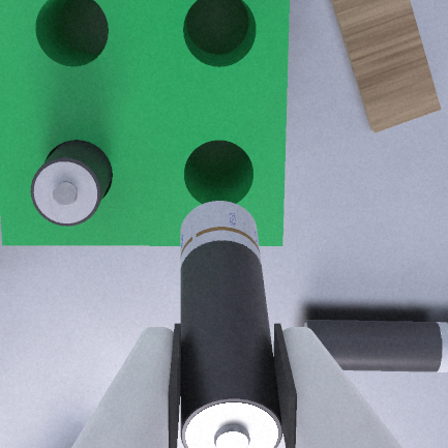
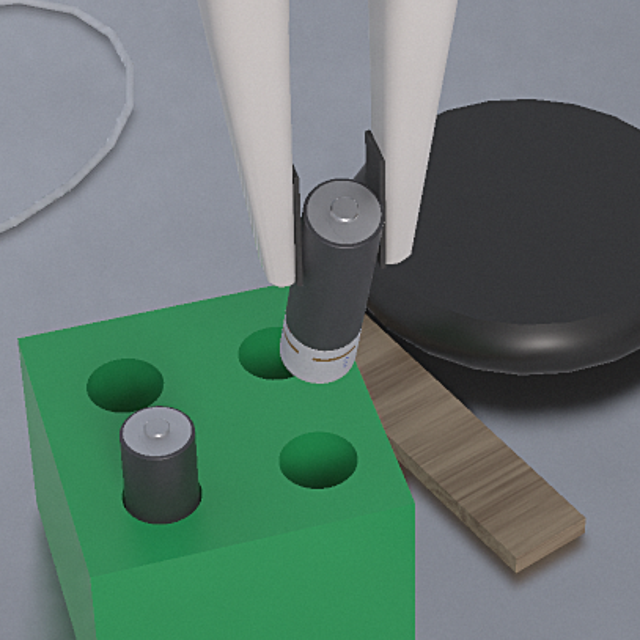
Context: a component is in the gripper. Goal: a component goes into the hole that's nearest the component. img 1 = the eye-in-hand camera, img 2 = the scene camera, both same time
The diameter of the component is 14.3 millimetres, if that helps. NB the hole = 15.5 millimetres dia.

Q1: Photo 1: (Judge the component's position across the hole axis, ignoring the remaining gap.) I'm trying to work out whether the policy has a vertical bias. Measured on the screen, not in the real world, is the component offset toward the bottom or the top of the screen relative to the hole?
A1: Bottom

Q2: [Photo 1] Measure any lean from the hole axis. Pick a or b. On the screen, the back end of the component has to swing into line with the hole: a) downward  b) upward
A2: b

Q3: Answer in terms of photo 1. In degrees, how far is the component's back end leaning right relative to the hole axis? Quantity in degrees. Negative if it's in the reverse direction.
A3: 1.4

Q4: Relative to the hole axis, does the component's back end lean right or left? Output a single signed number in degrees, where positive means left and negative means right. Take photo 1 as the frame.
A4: -1.4

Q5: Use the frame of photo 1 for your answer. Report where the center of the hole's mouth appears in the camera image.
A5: [218, 174]

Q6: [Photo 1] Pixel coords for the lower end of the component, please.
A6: [218, 232]

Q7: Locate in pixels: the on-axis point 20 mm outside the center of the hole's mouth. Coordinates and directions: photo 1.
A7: [220, 196]

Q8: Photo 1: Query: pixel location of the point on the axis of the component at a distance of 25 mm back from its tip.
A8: [224, 319]

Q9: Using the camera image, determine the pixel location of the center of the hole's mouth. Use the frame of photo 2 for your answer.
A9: [318, 460]

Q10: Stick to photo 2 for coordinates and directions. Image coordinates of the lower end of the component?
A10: [317, 350]

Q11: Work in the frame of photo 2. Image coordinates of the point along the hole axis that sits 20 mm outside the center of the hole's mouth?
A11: [316, 387]

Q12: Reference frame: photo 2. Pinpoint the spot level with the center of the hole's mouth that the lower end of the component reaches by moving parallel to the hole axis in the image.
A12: [321, 473]

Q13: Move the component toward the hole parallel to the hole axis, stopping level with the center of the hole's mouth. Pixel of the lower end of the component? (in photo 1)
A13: [216, 190]
